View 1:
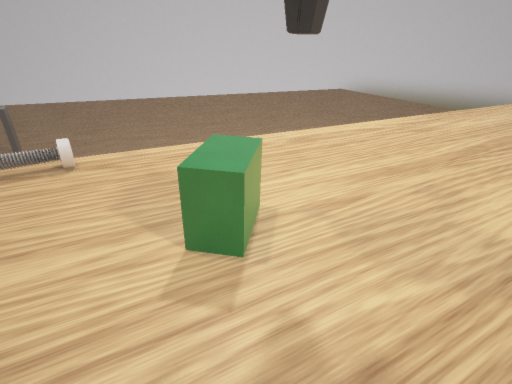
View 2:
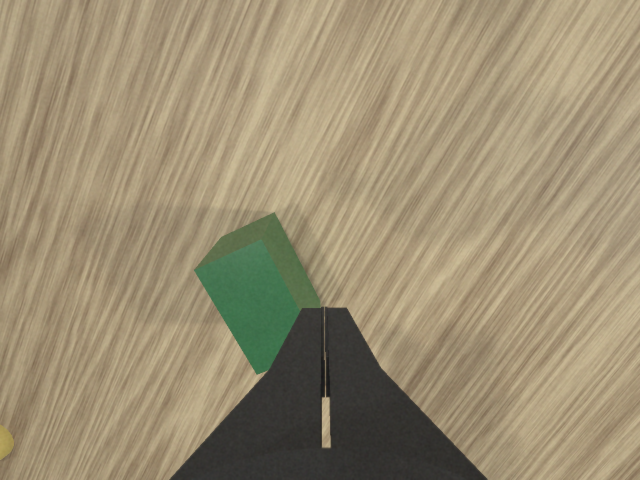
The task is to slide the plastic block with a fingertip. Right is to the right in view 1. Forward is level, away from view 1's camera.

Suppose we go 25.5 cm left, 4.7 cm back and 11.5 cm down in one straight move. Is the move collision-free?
Yes
